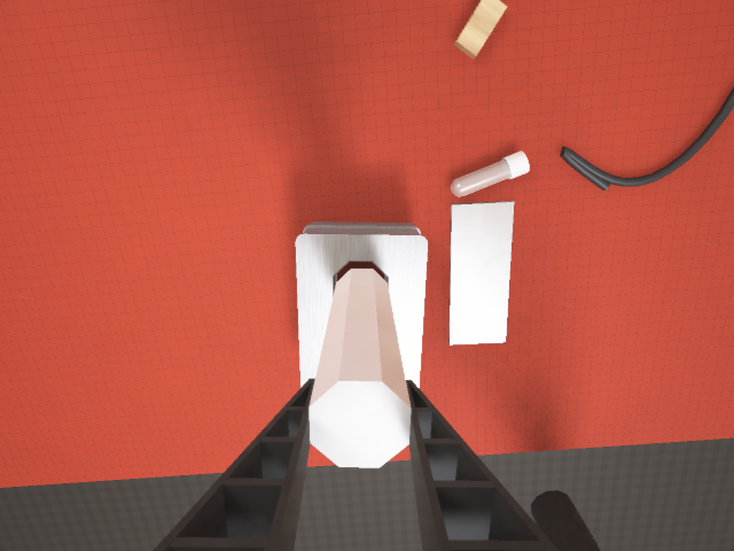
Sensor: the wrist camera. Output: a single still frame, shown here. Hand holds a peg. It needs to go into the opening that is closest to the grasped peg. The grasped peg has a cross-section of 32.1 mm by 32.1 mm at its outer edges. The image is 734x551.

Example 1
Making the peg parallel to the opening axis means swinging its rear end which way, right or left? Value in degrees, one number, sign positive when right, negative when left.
0
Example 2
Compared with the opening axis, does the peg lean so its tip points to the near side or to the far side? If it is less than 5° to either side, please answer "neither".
neither
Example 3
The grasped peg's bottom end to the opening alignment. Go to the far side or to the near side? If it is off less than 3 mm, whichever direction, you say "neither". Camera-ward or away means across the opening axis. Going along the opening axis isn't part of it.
neither
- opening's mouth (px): (360,287)
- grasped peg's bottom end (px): (361,293)
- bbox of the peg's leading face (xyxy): [336, 268, 387, 316]
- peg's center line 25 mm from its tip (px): (361,307)
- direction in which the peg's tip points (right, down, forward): [0.00, -0.29, 0.96]
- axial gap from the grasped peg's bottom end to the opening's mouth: 8.0 mm
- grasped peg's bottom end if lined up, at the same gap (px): (360,292)
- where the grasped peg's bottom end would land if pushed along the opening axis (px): (361,288)
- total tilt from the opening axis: 1°
